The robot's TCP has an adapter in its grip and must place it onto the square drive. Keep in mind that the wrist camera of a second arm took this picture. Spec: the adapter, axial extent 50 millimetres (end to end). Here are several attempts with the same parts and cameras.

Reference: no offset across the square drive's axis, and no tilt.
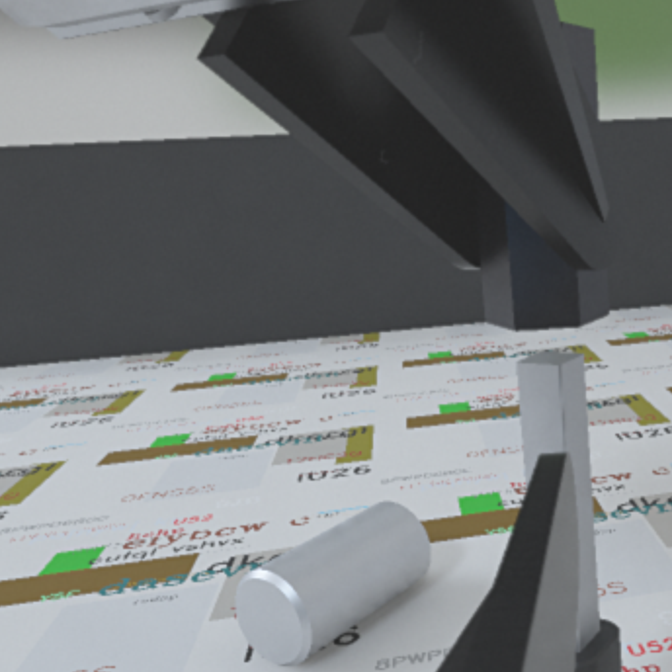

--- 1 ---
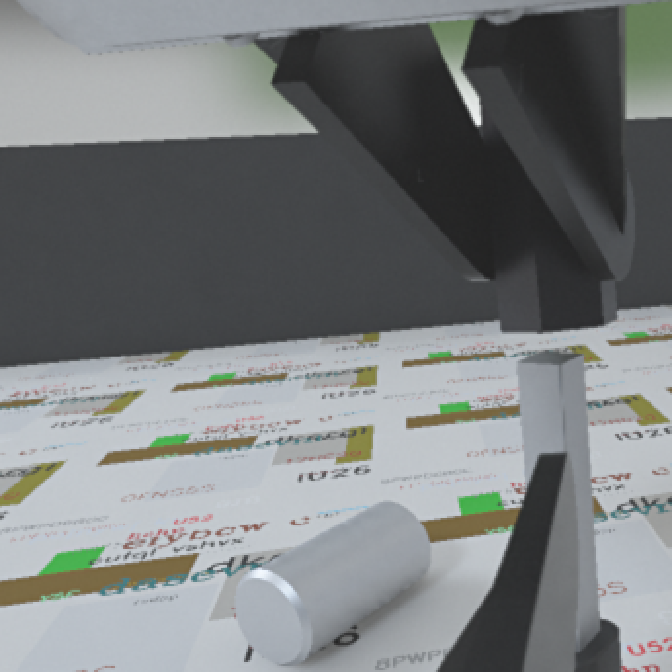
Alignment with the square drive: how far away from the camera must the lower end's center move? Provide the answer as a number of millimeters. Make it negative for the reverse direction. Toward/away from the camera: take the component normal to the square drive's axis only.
-4
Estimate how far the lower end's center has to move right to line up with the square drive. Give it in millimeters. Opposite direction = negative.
-2
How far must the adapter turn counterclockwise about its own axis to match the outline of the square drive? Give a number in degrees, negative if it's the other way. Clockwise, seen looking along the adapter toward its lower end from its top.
-13
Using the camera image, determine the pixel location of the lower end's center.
(560, 327)
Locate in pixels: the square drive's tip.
(550, 357)

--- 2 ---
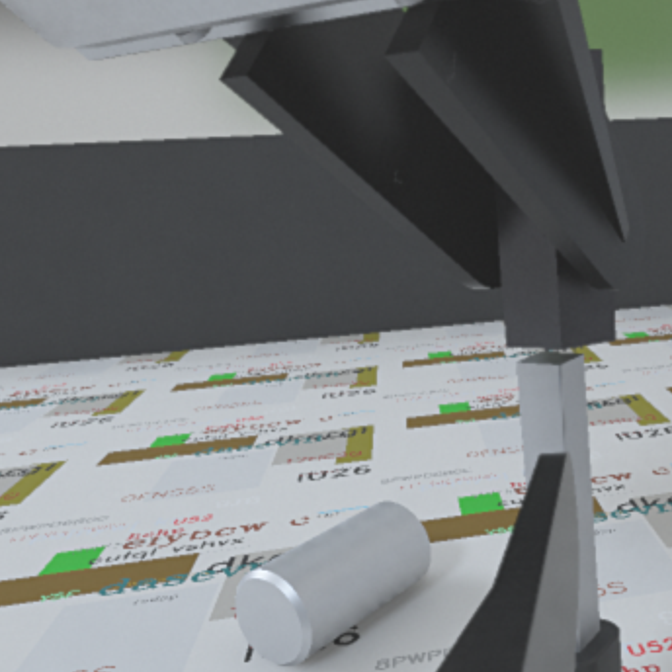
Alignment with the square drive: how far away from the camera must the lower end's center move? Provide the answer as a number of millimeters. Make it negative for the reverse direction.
-1
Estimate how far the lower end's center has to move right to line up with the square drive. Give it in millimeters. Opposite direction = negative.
-2
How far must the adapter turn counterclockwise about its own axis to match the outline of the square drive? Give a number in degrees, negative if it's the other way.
30
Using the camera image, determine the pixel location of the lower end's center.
(561, 339)
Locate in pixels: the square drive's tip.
(550, 357)
